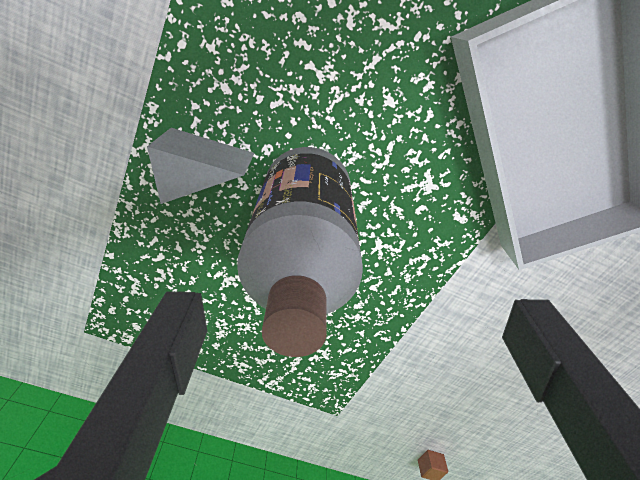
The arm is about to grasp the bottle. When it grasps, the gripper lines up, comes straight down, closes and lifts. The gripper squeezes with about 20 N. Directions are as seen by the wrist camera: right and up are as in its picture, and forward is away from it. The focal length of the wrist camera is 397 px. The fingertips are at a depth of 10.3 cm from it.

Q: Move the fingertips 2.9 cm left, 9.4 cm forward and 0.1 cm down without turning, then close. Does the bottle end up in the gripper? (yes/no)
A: yes
